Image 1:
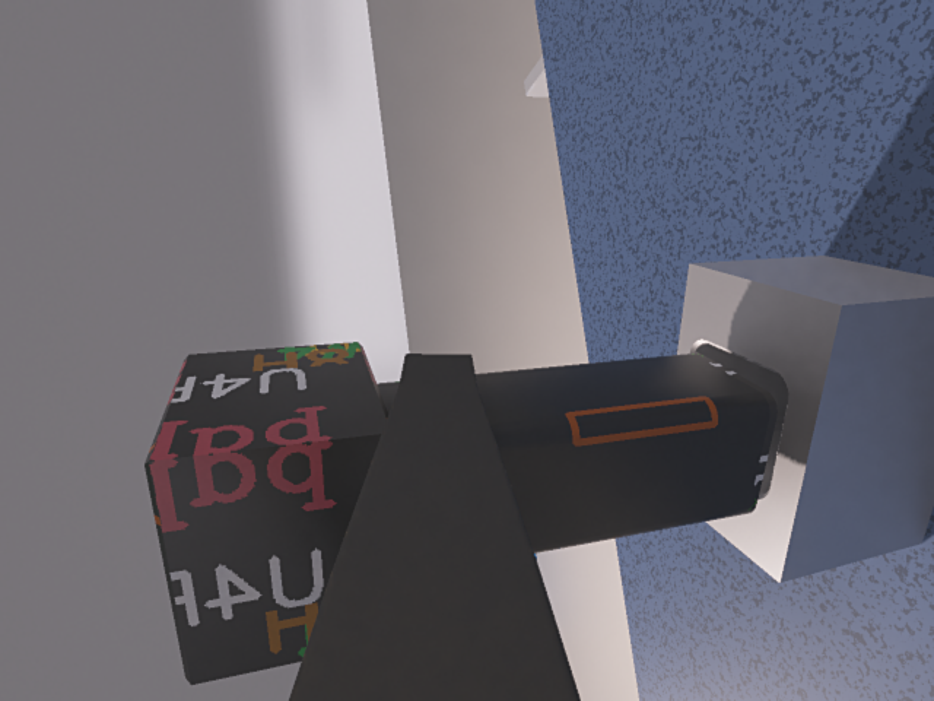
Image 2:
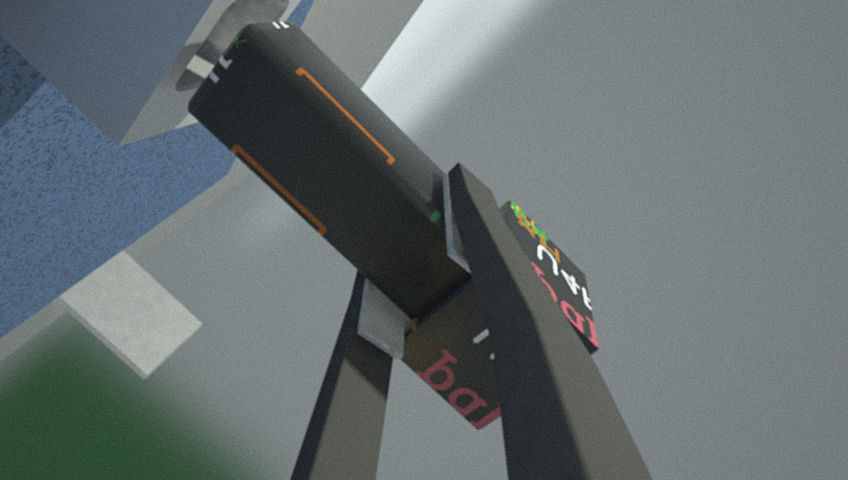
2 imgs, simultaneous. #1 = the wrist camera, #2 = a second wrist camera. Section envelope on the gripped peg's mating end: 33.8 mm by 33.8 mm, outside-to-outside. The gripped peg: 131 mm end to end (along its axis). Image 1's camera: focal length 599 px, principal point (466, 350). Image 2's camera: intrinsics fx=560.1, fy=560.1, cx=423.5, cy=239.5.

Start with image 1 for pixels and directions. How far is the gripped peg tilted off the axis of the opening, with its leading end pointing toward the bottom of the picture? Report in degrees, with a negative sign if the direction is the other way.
1.3
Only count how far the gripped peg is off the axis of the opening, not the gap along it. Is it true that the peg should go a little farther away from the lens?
Yes
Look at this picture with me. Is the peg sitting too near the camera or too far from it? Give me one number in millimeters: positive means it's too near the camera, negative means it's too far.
+5.7 mm
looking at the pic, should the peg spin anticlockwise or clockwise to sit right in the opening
anticlockwise
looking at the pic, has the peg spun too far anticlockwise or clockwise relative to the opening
clockwise
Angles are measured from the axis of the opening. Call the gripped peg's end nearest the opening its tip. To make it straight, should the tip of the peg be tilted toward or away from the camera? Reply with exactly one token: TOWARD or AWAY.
AWAY
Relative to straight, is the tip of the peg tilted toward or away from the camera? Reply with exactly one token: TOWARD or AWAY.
TOWARD
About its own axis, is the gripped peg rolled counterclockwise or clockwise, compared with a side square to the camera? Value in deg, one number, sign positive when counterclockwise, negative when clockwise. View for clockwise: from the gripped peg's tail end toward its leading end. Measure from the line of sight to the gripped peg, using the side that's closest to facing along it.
-32.7
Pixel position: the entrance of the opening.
(727, 416)
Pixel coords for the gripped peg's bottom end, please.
(723, 429)
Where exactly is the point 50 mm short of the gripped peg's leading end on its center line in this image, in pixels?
(549, 453)
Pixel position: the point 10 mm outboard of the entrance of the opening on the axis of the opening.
(697, 420)
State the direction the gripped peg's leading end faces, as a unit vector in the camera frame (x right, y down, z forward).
[0.96, -0.08, 0.27]
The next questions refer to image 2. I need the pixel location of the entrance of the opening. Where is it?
(234, 43)
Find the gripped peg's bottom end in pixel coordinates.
(239, 62)
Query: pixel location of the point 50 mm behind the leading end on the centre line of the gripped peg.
(360, 179)
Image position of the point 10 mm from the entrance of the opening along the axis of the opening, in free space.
(258, 67)
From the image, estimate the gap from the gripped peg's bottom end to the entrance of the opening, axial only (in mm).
7.0 mm
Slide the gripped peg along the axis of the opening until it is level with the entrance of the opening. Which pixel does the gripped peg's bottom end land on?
(222, 45)
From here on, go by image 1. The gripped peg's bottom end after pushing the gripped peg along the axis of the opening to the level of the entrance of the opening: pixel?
(744, 425)
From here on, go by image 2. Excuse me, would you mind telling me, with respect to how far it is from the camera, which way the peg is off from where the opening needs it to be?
Too near the camera
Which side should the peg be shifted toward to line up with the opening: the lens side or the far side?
the far side
